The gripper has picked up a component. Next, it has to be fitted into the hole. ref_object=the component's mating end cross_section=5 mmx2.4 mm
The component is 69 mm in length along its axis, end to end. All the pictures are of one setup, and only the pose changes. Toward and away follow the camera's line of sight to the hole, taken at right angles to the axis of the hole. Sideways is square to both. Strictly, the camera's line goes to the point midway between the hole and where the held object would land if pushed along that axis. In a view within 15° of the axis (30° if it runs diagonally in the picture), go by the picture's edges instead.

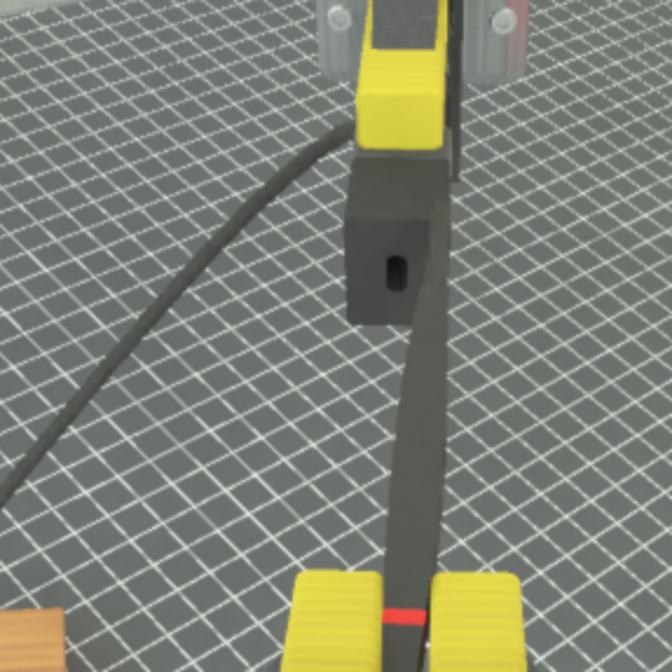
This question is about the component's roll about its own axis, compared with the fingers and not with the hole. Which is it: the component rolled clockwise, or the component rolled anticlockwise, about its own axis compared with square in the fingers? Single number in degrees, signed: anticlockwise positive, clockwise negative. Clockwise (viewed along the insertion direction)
0
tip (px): (441, 218)
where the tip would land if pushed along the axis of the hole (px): (442, 206)
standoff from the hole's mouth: 2.9 mm

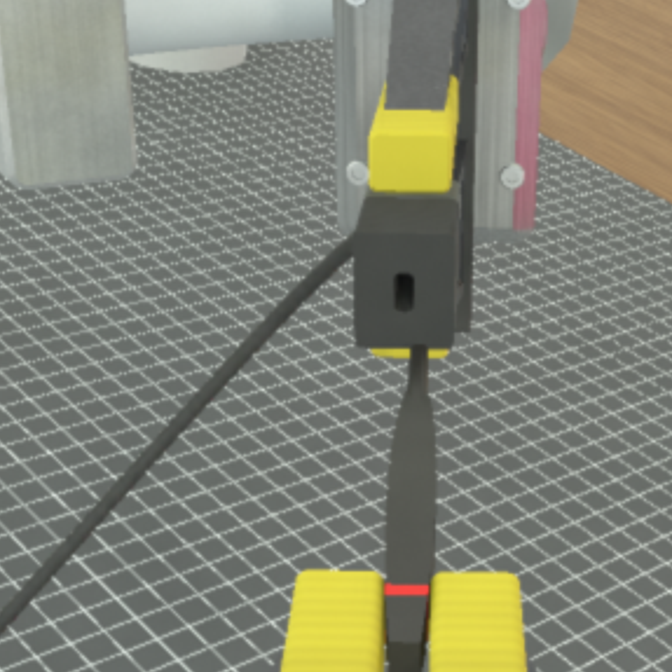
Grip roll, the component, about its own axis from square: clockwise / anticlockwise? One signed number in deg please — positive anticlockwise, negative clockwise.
0
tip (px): (419, 361)
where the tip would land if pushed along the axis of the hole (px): (420, 351)
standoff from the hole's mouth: 3.4 mm

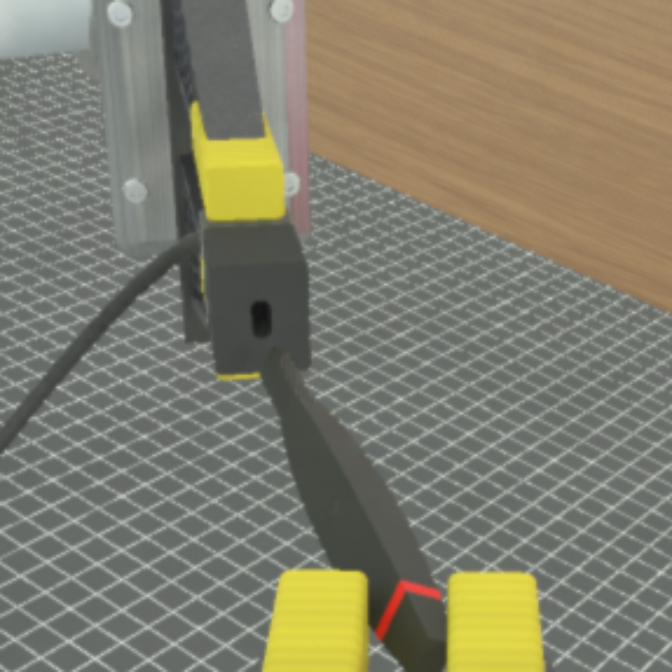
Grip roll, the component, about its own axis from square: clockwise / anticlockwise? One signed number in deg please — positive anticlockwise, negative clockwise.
-25
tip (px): (272, 364)
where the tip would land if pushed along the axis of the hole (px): (264, 328)
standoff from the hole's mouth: 12.0 mm

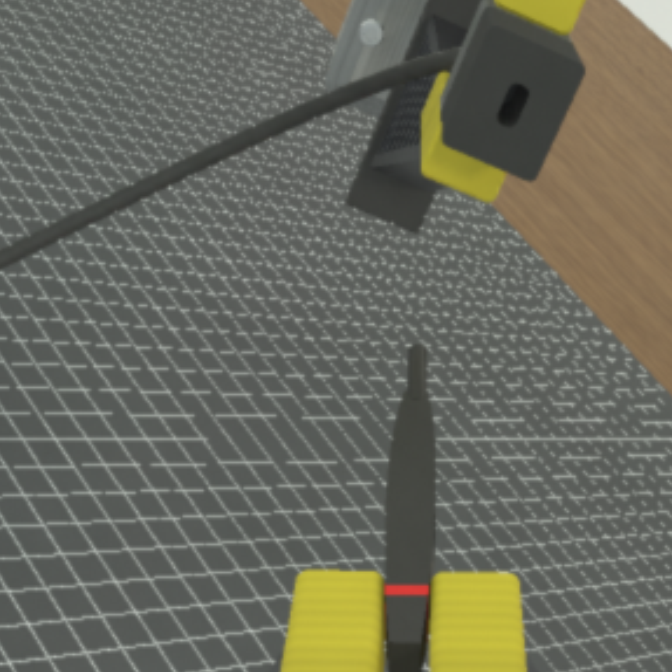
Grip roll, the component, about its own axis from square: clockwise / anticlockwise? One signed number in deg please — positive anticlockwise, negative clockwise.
0
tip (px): (418, 361)
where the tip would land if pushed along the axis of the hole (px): (418, 347)
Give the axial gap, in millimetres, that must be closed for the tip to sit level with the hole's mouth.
Unclear when looking along the axis: about 0 to 8 mm. A side view would settle it.

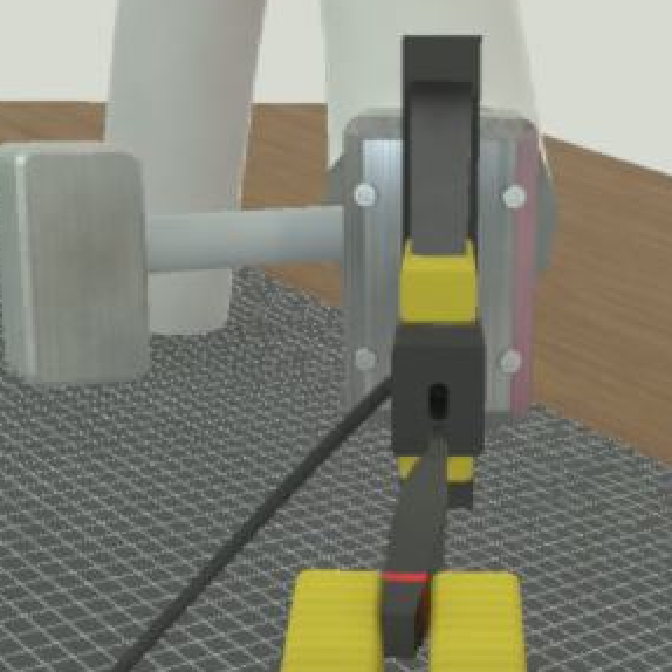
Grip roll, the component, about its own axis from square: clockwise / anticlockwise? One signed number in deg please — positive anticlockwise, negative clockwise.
0
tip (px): (440, 443)
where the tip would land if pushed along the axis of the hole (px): (440, 423)
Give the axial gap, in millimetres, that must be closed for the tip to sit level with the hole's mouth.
Unclear when looking along the axis: about 0 to 14 mm. A side view would settle it.

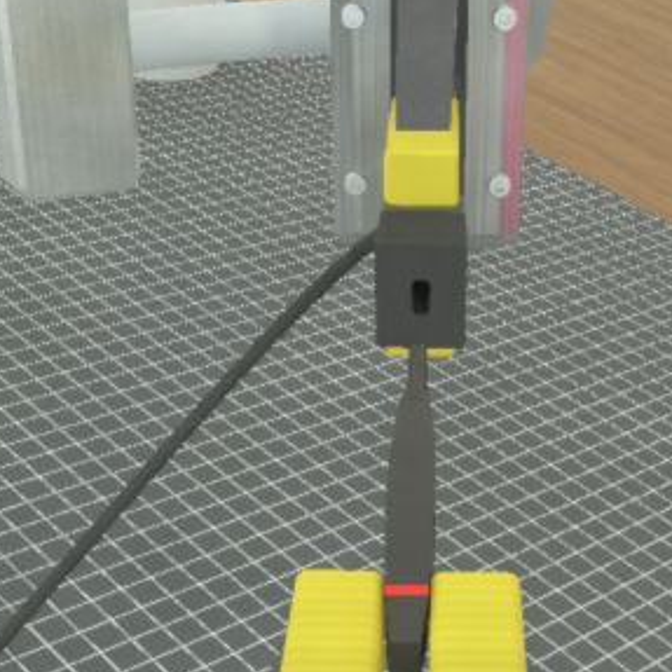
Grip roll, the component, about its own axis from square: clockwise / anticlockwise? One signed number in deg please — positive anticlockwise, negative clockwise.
0
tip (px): (418, 361)
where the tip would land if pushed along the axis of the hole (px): (420, 297)
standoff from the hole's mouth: 23.3 mm

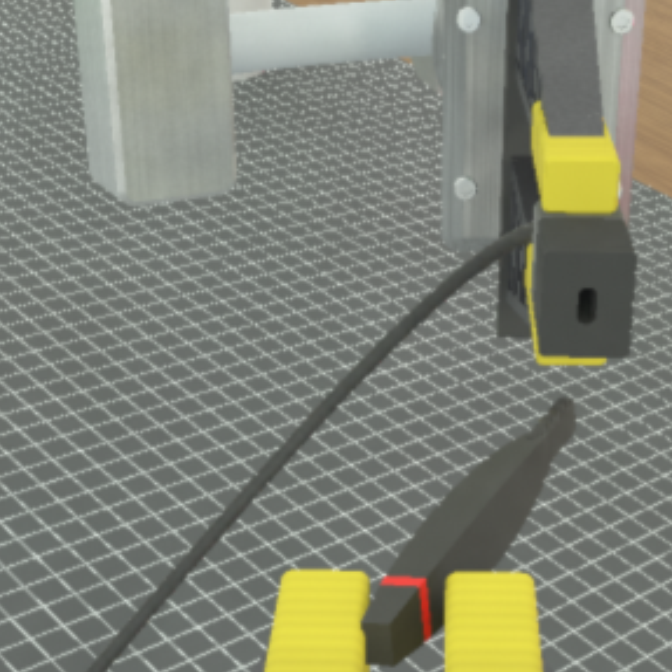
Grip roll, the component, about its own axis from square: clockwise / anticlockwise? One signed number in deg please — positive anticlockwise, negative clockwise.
6
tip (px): (566, 415)
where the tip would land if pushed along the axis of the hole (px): (555, 347)
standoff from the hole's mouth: 22.7 mm

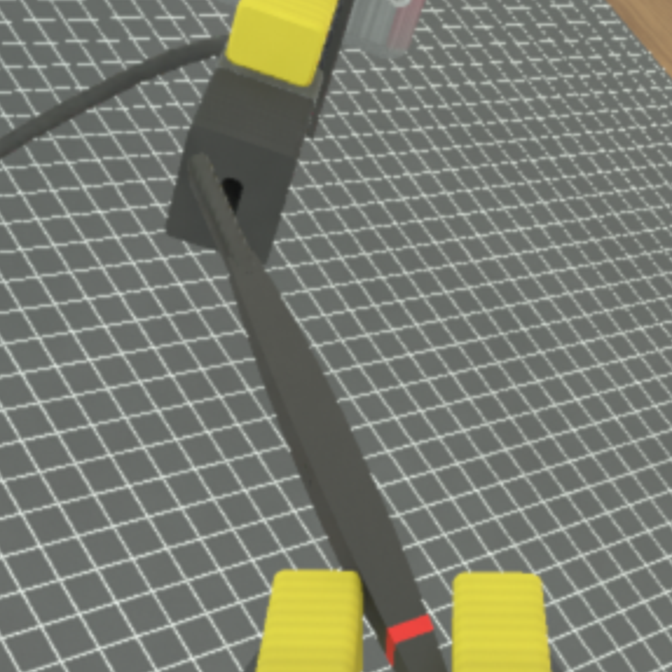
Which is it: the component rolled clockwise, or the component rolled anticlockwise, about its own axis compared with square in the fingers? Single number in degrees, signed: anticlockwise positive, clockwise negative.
-3
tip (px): (198, 169)
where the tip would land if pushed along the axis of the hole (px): (214, 130)
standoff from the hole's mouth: 9.3 mm
